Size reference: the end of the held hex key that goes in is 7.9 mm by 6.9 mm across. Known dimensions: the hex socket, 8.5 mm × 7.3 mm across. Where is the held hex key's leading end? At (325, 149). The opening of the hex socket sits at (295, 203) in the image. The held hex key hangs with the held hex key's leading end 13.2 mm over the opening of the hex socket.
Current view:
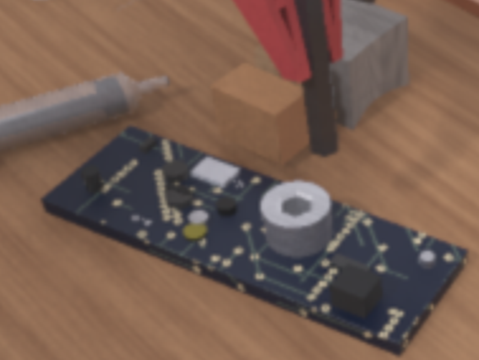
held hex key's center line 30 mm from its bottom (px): (312, 44)
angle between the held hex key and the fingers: 17 deg
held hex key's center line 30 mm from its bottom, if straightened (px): (315, 45)
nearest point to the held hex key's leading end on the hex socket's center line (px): (290, 163)
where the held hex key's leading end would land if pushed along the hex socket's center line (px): (328, 189)

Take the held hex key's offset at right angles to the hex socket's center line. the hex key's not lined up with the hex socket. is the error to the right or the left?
to the right

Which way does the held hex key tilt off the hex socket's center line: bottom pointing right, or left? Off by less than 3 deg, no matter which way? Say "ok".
ok

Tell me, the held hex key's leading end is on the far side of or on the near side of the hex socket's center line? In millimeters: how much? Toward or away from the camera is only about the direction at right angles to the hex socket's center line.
far side, 4.6 mm

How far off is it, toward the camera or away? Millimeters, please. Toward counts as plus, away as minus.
-4.6 mm

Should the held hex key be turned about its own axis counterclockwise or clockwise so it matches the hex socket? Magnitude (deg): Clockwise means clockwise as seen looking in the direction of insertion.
Hard to tell from this view: somewhere between 13 deg clockwise and 16 deg counterclockwise. A closer look or another angle would help.
